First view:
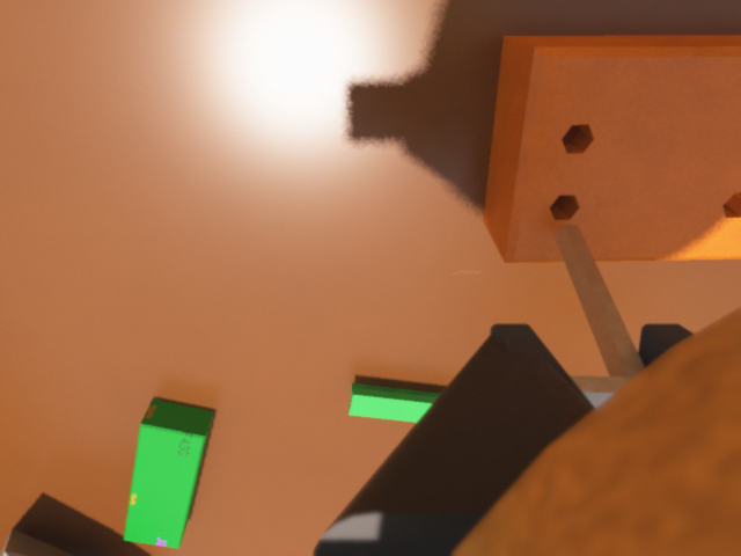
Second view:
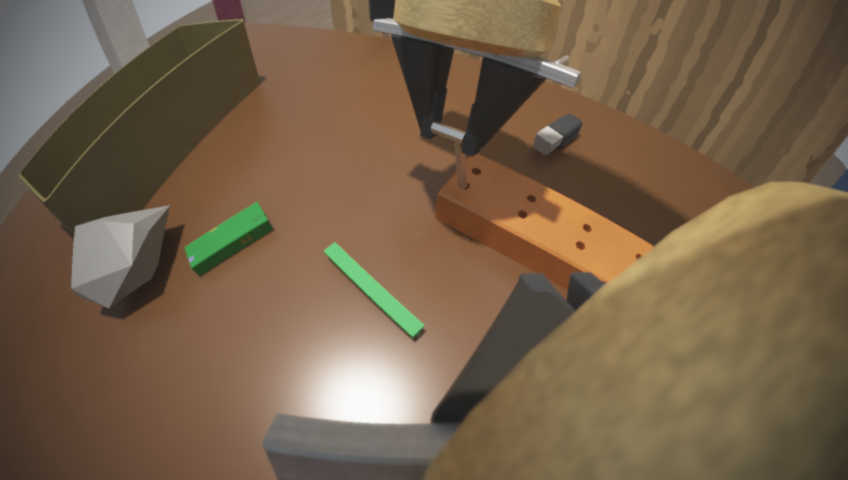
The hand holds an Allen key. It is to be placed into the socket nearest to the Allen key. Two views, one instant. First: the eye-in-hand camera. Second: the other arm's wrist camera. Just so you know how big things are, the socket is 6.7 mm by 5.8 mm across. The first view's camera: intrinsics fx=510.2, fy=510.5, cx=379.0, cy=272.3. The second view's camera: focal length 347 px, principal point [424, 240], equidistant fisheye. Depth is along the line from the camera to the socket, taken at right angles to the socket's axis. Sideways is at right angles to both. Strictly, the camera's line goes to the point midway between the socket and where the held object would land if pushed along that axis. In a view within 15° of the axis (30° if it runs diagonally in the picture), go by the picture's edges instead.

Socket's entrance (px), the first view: [564, 207]
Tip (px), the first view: [567, 233]
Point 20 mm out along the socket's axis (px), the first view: [603, 249]
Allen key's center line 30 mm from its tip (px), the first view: [612, 337]
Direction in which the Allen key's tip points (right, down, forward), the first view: [0.03, -0.64, 0.76]
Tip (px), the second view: [462, 185]
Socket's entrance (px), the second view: [465, 185]
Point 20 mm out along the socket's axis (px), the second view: [469, 161]
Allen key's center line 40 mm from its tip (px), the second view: [459, 138]
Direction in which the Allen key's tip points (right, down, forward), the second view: [0.12, 0.44, 0.89]
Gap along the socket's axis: 3.9 mm
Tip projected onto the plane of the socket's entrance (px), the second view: [461, 189]
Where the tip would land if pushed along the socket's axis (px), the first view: [560, 226]
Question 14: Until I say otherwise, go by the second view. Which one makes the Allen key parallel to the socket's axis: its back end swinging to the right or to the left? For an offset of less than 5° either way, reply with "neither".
Right
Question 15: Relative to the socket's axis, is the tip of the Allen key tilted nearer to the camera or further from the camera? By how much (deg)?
Further, 8.5°
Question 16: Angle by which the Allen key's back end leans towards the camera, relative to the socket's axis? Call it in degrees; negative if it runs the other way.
+8.5
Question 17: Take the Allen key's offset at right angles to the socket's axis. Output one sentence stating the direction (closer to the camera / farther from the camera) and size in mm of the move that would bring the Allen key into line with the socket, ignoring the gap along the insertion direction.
Move it 4.1 mm farther from the camera.
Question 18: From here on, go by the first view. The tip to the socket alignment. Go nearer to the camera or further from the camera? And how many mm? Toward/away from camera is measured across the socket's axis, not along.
Nearer, 3.1 mm
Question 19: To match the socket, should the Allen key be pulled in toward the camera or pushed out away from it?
Pulled in
